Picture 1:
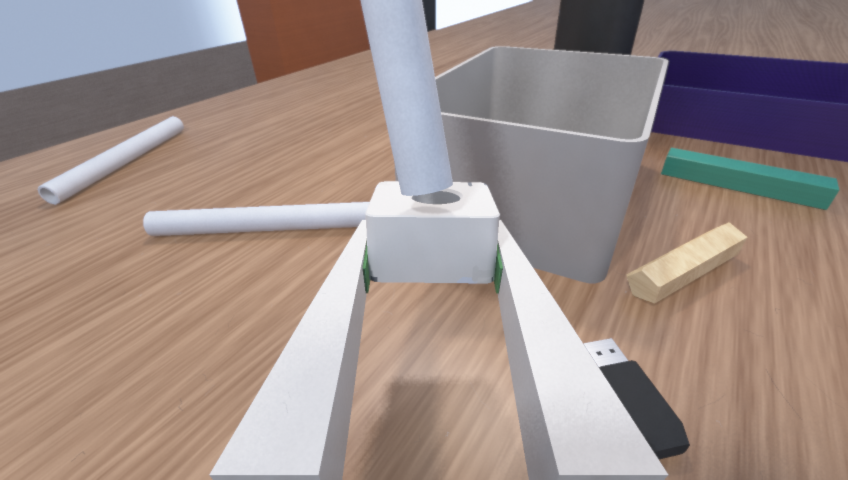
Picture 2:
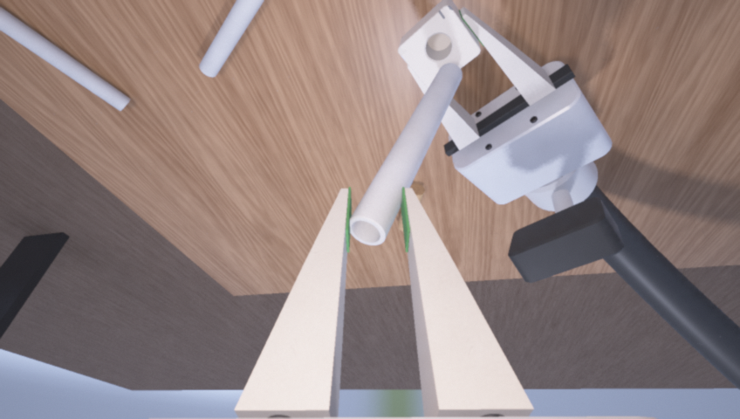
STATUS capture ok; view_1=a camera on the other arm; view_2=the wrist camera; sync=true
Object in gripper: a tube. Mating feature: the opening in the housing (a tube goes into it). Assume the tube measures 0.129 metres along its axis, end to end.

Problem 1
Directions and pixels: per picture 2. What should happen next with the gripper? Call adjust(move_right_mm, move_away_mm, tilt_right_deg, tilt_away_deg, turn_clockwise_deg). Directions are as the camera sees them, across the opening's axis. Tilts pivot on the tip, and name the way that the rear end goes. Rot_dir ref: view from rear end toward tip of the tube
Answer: adjust(-6.9, -13.4, 13, -2, 0)

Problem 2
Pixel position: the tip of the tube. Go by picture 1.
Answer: (426, 188)

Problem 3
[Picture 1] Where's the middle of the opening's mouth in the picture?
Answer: (435, 195)

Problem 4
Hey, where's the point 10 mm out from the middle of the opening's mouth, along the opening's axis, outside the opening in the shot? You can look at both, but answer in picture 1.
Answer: (436, 163)

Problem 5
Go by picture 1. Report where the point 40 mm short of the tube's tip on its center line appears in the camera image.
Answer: (395, 23)

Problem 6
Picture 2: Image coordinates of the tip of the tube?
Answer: (450, 75)

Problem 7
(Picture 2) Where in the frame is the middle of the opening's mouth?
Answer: (438, 47)

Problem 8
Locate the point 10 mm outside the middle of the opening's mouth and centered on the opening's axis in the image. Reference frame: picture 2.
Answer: (438, 53)

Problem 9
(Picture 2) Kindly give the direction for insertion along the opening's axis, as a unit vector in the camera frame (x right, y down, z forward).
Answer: [0.16, -0.66, 0.73]

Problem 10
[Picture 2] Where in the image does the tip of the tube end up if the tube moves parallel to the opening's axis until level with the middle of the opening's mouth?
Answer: (449, 70)

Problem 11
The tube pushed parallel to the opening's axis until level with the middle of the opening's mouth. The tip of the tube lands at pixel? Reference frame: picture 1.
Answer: (426, 212)
